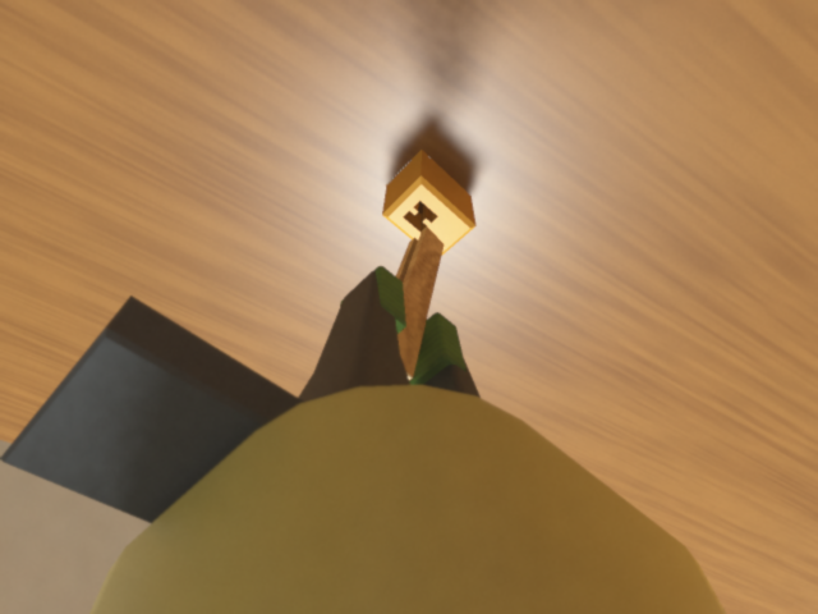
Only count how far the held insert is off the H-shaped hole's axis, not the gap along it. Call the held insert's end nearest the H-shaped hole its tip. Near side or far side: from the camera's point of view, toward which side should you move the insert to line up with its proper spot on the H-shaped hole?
Far side
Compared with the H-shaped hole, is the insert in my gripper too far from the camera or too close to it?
It's too close to the camera.
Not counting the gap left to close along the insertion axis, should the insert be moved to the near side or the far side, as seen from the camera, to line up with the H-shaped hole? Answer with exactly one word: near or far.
far
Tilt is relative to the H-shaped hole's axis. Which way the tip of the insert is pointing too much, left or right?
It points too much to the right.
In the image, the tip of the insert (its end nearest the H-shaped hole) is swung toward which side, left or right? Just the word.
right
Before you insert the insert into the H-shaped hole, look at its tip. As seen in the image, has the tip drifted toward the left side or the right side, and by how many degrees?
The right side, 7.3 degrees
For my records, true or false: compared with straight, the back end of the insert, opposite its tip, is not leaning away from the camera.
True
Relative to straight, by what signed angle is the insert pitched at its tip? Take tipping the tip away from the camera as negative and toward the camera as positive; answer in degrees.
-7.4°
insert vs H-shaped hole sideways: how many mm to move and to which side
2.2 mm, left
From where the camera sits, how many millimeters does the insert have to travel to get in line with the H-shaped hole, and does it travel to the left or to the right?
2.2 mm, to the left
